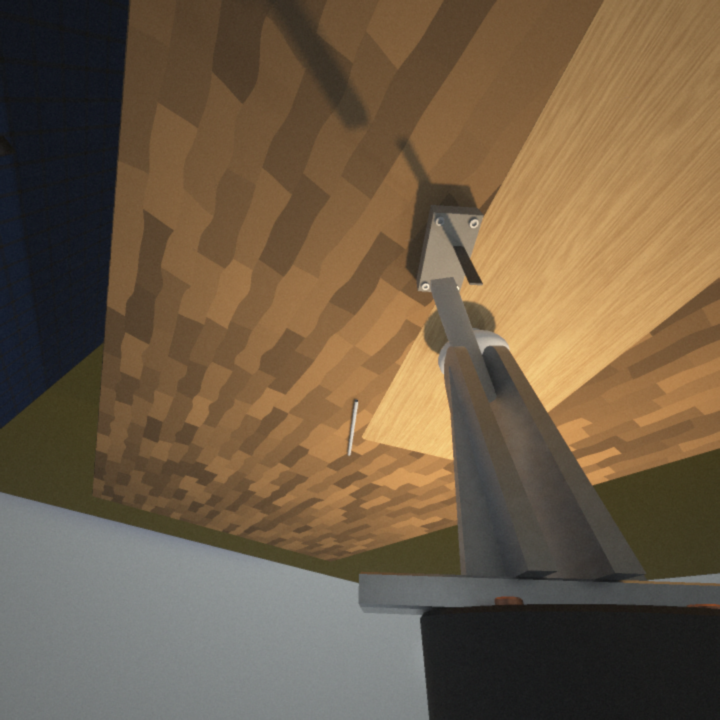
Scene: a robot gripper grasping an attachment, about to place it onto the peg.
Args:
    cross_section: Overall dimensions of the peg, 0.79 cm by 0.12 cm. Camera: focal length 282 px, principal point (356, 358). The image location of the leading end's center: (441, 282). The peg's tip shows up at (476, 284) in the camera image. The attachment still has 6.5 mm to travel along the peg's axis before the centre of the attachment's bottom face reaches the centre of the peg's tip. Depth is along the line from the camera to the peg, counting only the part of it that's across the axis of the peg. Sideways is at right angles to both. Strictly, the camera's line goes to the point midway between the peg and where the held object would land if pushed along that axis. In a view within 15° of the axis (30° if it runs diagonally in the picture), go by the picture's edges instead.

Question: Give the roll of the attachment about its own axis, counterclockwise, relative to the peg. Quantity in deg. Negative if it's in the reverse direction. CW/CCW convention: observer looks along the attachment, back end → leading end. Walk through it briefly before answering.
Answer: Across its leading end, its midline runs from (430, 284) to (453, 281)
Matched to the peg, that would run from (430, 282) to (452, 283)
So it's rolled about 11° counterclockwise
Answer: 11
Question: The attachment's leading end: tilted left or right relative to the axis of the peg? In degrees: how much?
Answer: Left, 1°
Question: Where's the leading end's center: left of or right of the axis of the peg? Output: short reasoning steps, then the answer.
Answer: Leading end at (441, 282), peg at (476, 284)
Gap along the axis ≈ 6.5 mm
Pushed straight on, it lands at (440, 277)
Its miss has a component of 31.3 px left
Scale that way ≈ 1.8 px/mm
Offset = 31.3 / 1.8 = 17.4 mm
Answer: Left
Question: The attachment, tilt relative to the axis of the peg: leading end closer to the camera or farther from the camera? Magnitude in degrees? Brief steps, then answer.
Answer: Leading end at (441, 282)
50 mm back along its center line: (462, 340)
If it were straight, that would be at (456, 334)
The difference has a component of 8.1 px farther from the camera
At about 1.67 px/mm, that's 8.1 / 1.67 = 4.9 mm
Its back end leans asin(4.9 / 50) = 6° that way, so its leading end points closer to the camera
Answer: Closer, 6°
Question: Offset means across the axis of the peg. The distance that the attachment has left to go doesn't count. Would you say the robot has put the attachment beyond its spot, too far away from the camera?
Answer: No
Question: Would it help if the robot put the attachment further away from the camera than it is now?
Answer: Yes
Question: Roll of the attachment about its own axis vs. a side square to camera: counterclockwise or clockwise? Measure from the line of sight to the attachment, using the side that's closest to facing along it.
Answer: Clockwise
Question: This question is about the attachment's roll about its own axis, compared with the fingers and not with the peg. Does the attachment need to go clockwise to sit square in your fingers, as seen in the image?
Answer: Yes
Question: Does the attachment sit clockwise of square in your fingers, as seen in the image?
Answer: No
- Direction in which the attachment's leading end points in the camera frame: [0.02, -0.72, 0.69]
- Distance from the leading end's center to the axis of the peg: 22.4 mm
